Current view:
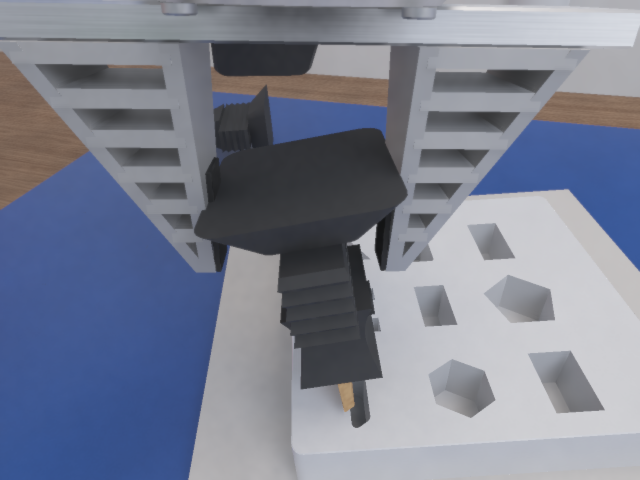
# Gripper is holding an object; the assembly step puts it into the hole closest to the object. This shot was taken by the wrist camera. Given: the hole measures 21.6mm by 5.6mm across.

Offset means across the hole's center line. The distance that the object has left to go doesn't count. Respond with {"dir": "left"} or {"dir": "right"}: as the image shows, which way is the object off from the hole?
{"dir": "left"}
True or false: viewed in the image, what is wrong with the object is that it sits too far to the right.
False
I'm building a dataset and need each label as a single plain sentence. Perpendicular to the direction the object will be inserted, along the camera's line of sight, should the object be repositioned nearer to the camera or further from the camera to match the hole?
It should be repositioned nearer to the camera.
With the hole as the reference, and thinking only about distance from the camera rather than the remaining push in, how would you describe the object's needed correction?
Closer to the camera
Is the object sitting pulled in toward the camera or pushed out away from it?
Pushed out away from the camera, 1.7 mm.
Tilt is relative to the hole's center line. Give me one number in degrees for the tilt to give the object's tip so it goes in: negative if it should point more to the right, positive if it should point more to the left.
+8°
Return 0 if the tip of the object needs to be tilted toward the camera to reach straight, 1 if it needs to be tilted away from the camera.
1
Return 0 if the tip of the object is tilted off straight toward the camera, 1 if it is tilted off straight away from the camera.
0
